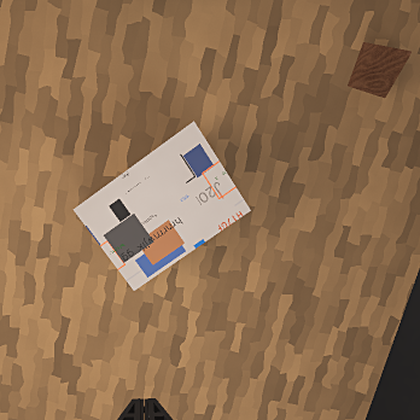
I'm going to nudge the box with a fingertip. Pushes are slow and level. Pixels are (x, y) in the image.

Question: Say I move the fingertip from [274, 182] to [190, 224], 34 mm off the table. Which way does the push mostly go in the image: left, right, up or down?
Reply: left

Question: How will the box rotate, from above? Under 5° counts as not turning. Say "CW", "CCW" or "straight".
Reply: CW
